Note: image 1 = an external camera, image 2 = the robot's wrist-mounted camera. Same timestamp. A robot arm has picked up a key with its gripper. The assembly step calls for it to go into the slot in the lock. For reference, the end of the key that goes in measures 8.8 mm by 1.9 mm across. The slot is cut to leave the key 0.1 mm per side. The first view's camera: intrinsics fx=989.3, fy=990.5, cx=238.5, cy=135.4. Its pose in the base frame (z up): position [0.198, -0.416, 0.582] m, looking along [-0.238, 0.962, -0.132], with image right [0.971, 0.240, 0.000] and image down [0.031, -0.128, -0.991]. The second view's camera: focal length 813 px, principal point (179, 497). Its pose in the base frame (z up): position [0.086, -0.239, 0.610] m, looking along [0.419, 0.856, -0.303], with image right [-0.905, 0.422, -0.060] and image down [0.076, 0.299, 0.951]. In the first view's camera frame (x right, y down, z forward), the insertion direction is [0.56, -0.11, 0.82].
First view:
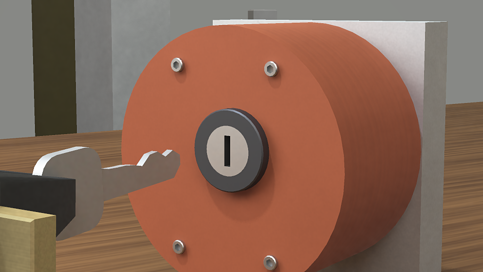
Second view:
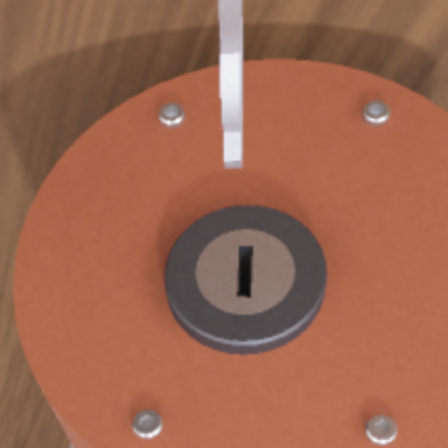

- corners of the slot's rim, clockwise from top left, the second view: (239, 245), (253, 245), (251, 297), (236, 297)
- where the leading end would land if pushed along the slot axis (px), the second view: (236, 277)

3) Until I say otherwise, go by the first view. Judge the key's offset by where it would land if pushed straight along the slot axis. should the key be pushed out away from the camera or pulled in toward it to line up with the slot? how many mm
pushed out away from the camera, 1.5 mm

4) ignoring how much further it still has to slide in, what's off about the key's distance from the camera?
it's too close
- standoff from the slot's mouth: 25.2 mm
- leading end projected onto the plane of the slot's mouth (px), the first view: (230, 148)
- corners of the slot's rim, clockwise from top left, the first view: (224, 135), (230, 135), (230, 166), (224, 166)
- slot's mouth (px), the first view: (227, 151)
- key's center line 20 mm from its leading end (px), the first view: (129, 174)
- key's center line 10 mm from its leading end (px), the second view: (232, 90)
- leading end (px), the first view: (177, 159)
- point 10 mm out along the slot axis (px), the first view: (207, 155)

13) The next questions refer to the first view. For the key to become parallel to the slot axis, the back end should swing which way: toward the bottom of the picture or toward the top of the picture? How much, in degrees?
4° up

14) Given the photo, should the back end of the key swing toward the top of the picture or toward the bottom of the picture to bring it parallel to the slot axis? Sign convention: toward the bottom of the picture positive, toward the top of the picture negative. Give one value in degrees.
-4
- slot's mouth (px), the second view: (245, 271)
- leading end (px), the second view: (234, 159)
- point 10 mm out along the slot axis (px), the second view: (244, 230)
